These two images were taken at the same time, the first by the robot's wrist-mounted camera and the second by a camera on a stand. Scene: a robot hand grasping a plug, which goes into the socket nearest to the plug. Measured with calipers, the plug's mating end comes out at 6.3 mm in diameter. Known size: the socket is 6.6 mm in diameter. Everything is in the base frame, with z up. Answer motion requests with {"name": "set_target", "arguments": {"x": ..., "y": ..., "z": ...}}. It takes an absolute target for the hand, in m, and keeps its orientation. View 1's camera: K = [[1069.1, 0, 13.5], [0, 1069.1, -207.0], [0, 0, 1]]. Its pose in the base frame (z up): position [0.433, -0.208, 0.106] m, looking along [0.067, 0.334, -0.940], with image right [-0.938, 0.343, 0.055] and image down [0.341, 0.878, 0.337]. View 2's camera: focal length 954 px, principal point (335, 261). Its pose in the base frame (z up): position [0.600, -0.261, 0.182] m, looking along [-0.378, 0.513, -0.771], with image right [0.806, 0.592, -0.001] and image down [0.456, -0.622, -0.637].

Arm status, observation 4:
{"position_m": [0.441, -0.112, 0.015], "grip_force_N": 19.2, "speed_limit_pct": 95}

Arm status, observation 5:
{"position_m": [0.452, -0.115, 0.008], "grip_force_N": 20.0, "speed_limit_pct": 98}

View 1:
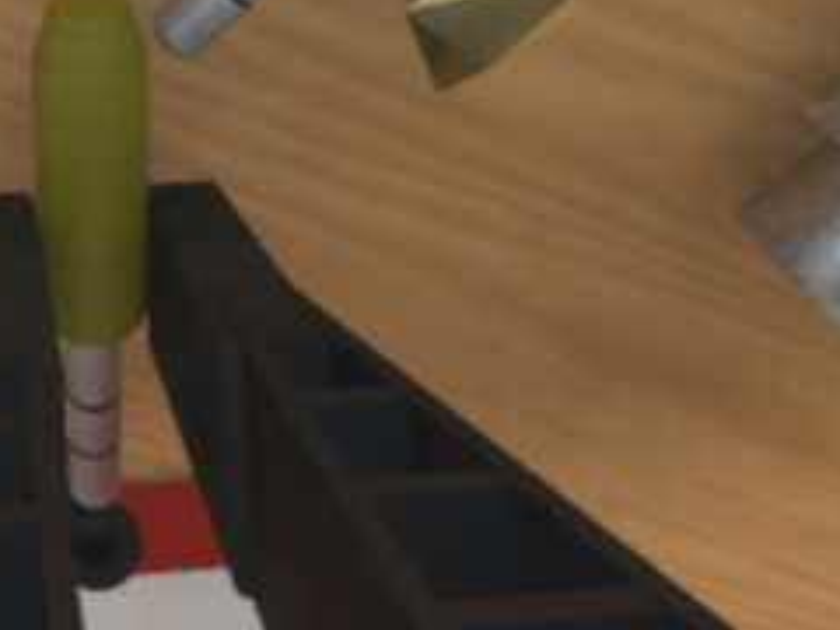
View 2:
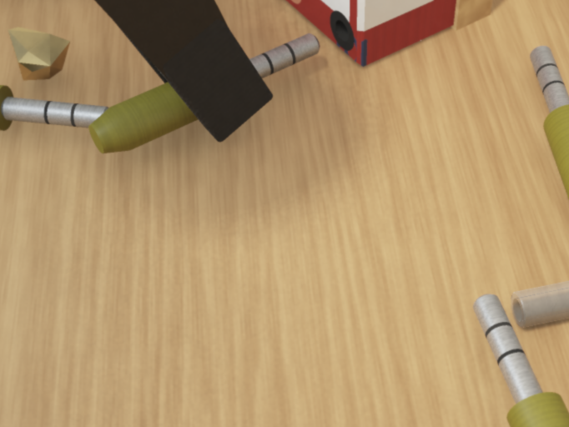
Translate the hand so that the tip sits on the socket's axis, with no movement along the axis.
{"name": "set_target", "arguments": {"x": 0.452, "y": -0.115, "z": 0.008}}
